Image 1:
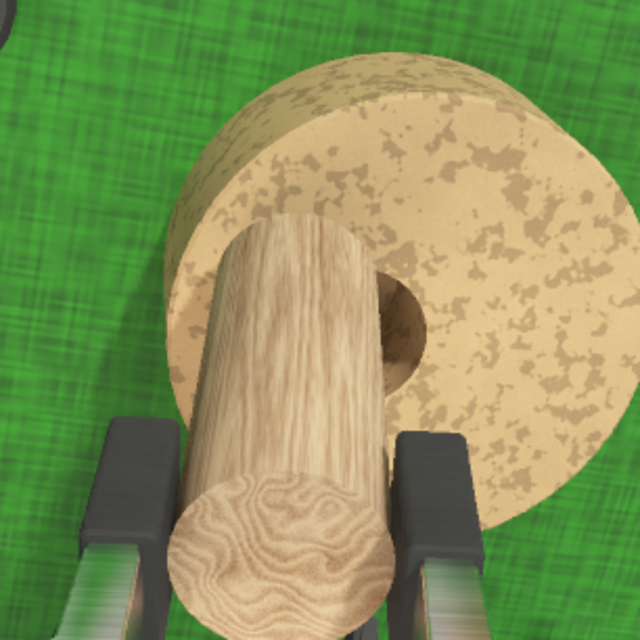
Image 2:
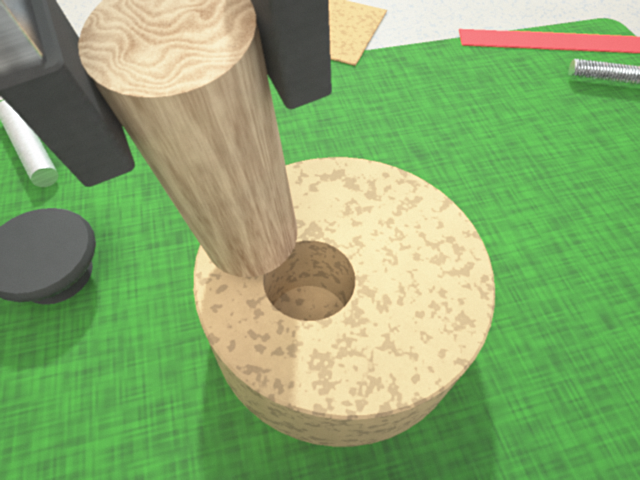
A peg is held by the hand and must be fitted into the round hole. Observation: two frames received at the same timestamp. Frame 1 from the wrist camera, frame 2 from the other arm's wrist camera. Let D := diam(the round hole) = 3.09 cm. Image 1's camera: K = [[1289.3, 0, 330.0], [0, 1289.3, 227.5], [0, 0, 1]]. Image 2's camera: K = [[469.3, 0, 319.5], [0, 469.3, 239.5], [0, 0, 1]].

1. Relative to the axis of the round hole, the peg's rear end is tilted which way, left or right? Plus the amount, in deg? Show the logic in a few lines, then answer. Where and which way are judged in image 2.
Tip at (250, 233)
50 mm back along its center line: (210, 134)
If it were straight, that would be at (230, 109)
The difference has a component of 19.9 px left
At about 4.4 px/mm, that's 19.9 / 4.4 = 4.5 mm
Its rear end leans asin(4.5 / 50) = 5° that way, so its tip points right
So: 5° left
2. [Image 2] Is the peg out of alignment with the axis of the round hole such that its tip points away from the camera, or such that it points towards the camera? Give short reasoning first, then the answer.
Tip at (250, 233)
50 mm back along its center line: (210, 134)
If it were straight, that would be at (230, 109)
The difference has a component of 21.3 px towards the camera
At about 2.95 px/mm, that's 21.3 / 2.95 = 7.2 mm
Its rear end leans asin(7.2 / 50) = 8° that way, so its tip points away from the camera
So: Away
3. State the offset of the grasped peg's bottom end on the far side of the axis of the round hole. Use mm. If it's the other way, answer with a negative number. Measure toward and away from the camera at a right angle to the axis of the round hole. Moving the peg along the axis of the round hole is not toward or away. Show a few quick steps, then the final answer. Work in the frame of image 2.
Image 2: tip at (250, 233), round hole at (309, 278)
Image 1: tip at (296, 286), round hole at (352, 339)
Let g be the gap along the axis, d the offset away from image 2's camera, and s the offset to the right in image 2
s ≈ -18.0 mm
In image 2 it looks 14.3 mm out along the axis: 0.5 g + 0.86 d + 0.1 s = 14.3
In image 1 it looks -13.0 mm out along the axis: 0.44 g - 0.7 d + 0.57 s = -13.0
Solving: g = 12.2 mm, d = 11.6 mm
So: 11.6
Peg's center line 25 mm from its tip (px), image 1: (292, 354)
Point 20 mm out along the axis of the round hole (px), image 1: (368, 382)
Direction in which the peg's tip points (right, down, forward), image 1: [0.00, -0.43, 0.90]
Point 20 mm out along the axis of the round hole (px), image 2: (309, 245)
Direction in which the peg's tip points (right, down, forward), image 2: [0.05, 0.43, 0.90]
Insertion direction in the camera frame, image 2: [-0.03, 0.57, 0.82]
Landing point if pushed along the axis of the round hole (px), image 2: (253, 253)
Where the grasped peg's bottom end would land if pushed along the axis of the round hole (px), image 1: (289, 262)
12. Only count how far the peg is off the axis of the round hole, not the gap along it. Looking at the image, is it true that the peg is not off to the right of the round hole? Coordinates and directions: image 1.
Yes
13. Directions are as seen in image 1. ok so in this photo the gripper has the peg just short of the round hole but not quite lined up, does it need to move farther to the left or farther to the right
farther to the right
